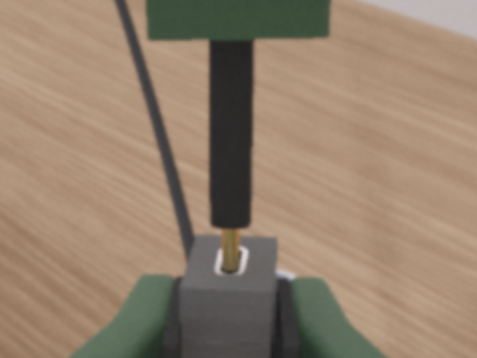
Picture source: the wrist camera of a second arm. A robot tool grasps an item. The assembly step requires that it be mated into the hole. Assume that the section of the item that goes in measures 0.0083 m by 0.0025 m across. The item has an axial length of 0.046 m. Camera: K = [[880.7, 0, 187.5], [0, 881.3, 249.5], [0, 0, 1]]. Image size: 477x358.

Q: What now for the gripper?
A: Roll the item 5° clockwise, as seen from its back end. Then slide it straight in.
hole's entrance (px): [231, 260]
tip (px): [230, 259]
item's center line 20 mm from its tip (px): [231, 123]
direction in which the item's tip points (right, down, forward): [0.01, 0.91, 0.41]
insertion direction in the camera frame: [0.02, 0.91, 0.42]
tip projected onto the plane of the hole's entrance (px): [230, 260]
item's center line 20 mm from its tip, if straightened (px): [231, 124]
